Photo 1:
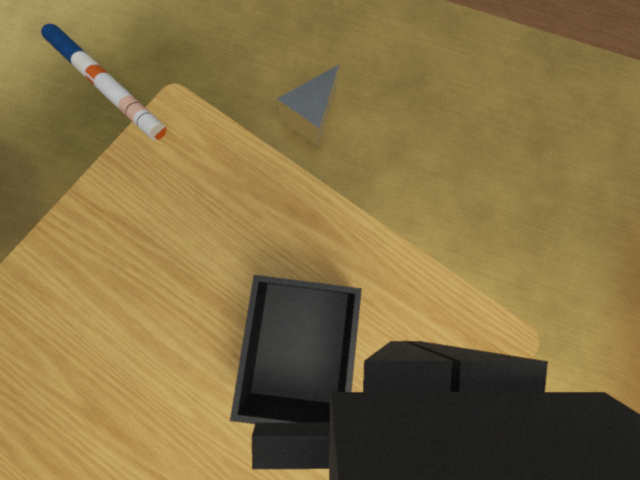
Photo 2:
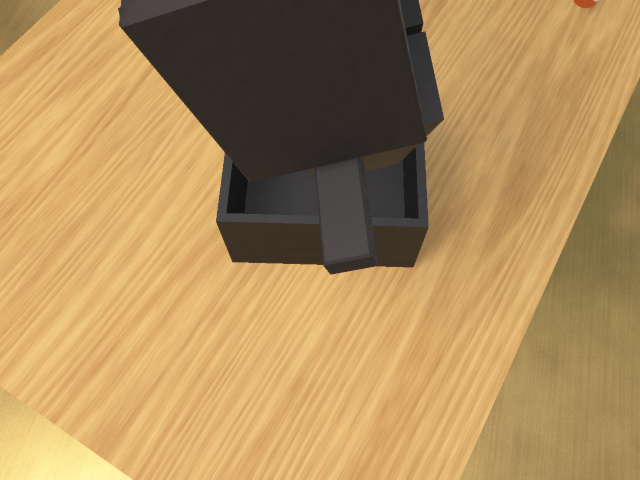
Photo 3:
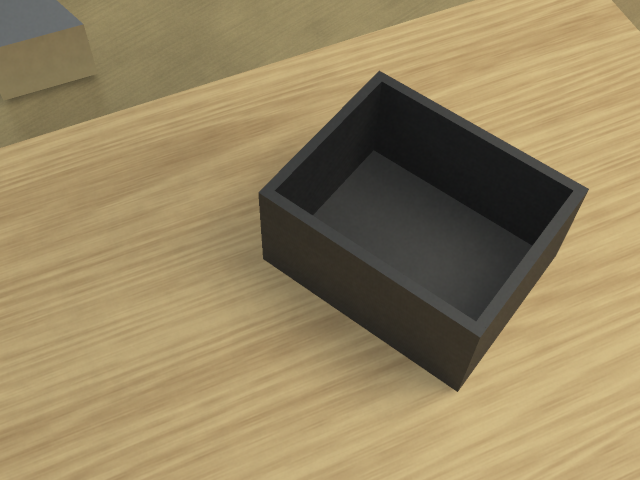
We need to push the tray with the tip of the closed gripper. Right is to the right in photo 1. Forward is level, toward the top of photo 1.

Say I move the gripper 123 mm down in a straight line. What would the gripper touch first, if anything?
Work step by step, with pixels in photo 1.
Path of the gripper's tip: (404, 358) to (359, 327)
Height above the table: 114 mm to -9 mm
After 79 mm, a finger hits the tray at (354, 361).
Answer: The tray
